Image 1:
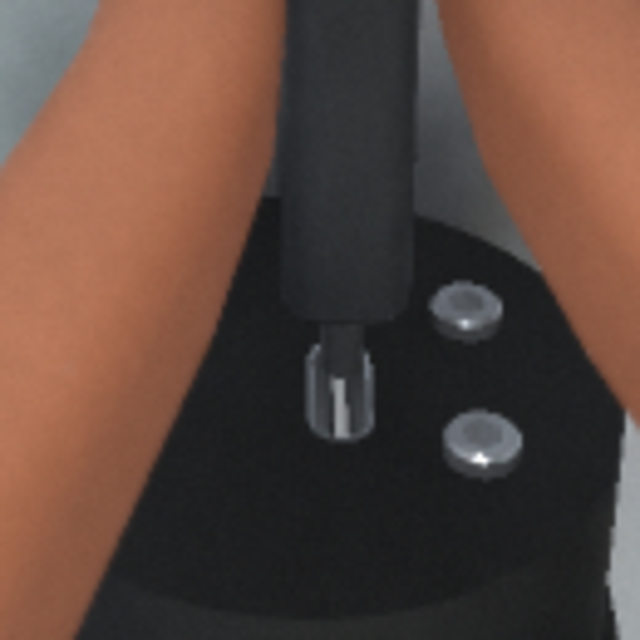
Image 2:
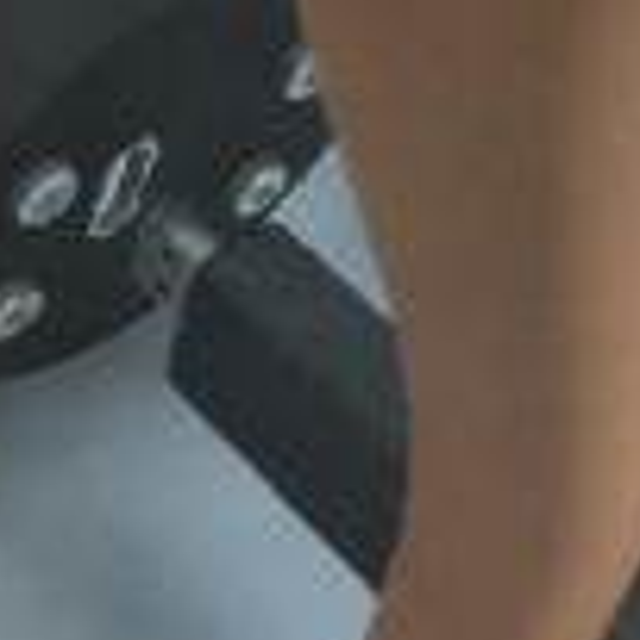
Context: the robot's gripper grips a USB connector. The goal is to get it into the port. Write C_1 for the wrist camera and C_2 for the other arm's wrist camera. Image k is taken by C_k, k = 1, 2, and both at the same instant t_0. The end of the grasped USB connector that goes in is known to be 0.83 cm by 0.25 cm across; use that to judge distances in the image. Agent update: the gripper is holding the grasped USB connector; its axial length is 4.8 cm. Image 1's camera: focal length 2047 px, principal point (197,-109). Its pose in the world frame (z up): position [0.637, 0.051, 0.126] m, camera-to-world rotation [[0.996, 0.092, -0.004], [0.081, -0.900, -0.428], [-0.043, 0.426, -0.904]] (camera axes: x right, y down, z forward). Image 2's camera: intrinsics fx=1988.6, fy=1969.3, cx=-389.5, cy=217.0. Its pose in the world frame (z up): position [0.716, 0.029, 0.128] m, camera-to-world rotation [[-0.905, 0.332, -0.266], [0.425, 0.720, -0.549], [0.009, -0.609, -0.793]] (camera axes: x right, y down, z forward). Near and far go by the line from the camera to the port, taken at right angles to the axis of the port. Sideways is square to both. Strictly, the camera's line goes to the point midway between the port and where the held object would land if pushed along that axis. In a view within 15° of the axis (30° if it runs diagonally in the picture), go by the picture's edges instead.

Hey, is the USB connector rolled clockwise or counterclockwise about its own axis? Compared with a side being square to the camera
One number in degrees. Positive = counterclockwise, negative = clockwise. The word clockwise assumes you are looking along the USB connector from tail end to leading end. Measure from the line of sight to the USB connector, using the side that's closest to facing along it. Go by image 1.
4

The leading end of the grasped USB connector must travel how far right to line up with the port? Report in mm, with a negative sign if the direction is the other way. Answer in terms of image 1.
0.1
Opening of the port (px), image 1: (340,390)
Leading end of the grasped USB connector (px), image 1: (339,336)
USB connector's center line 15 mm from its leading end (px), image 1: (342,142)
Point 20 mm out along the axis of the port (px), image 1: (349,118)
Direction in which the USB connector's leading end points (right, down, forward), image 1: [0.02, 0.88, 0.48]
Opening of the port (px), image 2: (122,189)
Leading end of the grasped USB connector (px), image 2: (147,232)
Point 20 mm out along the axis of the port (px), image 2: (324,405)
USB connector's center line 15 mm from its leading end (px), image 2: (305,384)
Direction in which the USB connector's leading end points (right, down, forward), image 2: [-0.51, -0.65, 0.57]
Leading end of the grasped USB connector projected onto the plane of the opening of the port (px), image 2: (118,201)
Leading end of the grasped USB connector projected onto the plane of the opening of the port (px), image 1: (338,376)

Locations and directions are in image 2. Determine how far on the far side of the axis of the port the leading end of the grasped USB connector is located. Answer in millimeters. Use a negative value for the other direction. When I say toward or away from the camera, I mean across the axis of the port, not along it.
1.2

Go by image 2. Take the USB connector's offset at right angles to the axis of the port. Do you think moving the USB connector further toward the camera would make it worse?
No
